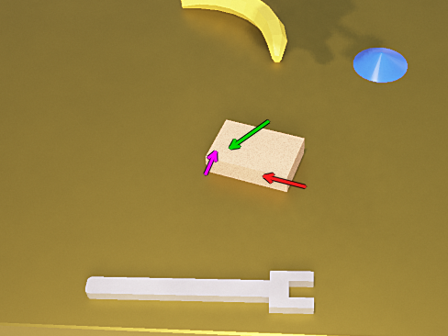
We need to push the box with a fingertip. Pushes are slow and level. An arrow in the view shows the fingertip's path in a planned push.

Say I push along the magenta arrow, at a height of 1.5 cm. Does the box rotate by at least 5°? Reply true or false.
true
